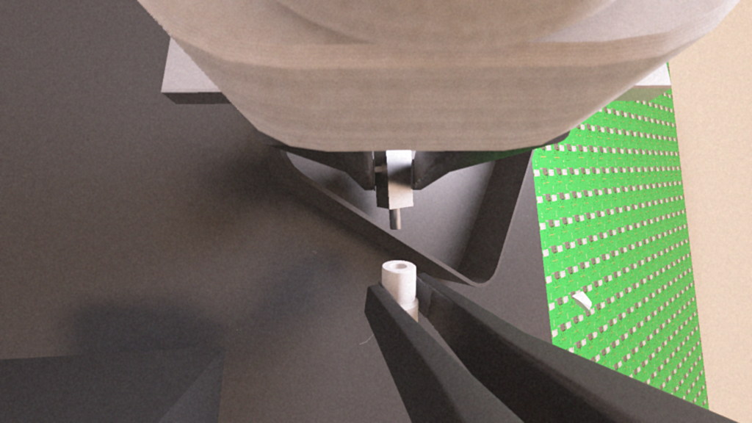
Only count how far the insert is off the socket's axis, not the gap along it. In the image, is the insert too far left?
Yes
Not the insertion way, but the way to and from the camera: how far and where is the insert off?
46.4 mm too far from the camera
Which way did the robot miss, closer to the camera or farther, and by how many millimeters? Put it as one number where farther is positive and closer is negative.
+46.4 mm
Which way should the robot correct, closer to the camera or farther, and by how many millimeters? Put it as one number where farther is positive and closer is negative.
-46.4 mm
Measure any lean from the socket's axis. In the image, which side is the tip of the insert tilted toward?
Right
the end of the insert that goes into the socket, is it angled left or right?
right
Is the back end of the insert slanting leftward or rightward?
It slants leftward.
